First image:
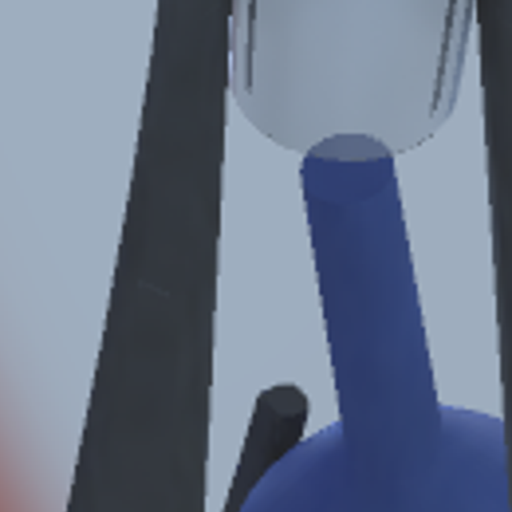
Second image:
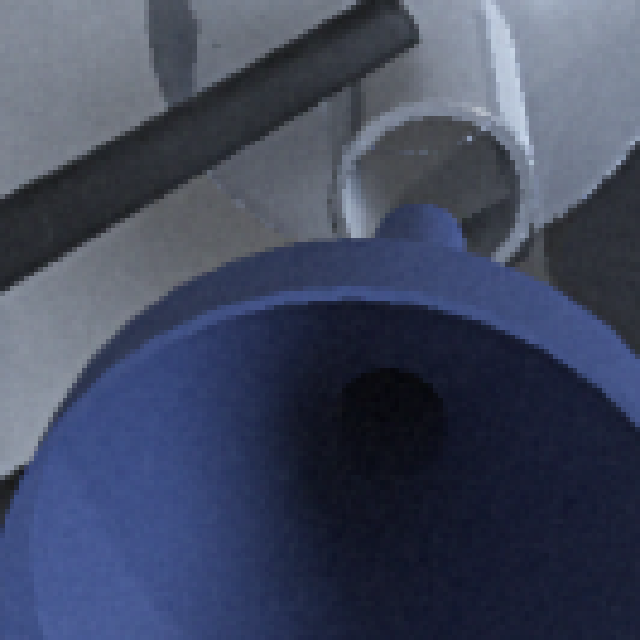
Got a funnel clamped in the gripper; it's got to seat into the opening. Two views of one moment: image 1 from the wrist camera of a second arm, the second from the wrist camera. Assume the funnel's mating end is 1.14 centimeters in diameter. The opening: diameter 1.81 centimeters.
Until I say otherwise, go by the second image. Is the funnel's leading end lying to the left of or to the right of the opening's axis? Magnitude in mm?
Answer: left, 1.9 mm
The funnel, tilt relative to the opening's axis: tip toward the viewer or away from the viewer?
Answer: away
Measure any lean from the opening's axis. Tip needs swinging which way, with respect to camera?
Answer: Toward the camera.
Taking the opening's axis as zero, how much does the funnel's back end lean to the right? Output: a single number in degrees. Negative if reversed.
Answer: -4.2
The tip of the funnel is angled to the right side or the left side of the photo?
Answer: It is angled to the right side.
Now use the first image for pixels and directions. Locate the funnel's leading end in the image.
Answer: (346, 168)
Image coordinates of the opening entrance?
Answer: (343, 78)
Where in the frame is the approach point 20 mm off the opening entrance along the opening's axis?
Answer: (328, 216)
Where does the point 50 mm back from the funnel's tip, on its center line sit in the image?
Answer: (396, 451)
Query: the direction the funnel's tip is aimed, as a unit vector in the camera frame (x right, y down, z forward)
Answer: [-0.20, -0.66, -0.72]
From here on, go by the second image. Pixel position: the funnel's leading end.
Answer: (417, 248)
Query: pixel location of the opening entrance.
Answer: (432, 200)
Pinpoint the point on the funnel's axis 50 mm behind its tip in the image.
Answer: (386, 438)
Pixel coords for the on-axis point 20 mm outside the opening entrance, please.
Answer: (441, 294)
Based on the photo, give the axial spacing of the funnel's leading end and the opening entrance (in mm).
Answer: 10.8 mm
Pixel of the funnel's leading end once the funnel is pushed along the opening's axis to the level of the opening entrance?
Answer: (413, 198)
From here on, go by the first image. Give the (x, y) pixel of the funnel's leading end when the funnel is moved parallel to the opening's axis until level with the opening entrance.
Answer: (355, 90)
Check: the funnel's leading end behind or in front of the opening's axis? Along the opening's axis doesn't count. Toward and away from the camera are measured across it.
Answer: in front
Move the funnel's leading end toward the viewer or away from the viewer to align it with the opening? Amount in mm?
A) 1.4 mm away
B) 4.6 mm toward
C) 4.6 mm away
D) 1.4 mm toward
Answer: A
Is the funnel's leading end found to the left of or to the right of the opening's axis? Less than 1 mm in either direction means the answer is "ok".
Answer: right
